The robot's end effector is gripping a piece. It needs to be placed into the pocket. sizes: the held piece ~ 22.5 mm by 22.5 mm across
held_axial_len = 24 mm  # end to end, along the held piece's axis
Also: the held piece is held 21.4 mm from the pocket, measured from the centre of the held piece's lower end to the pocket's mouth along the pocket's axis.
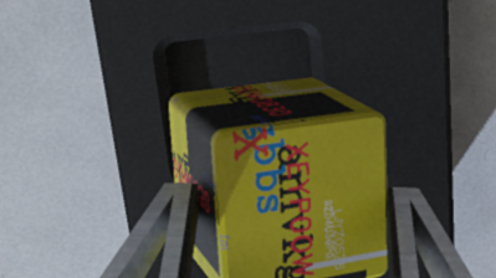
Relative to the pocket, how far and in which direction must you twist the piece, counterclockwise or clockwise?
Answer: Twist it 4° counterclockwise.
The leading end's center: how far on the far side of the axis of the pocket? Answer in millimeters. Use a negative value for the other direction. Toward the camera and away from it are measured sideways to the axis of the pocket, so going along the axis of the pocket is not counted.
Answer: 0
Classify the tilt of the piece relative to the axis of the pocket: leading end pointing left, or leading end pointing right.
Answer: left
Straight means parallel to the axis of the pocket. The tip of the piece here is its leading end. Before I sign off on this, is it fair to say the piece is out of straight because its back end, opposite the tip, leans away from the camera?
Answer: No
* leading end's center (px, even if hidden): (249, 159)
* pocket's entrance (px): (244, 106)
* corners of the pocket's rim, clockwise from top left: (162, 46), (309, 30), (320, 161), (181, 179)
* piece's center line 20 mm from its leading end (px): (296, 199)
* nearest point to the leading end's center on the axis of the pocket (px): (255, 160)
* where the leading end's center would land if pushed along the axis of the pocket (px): (239, 105)
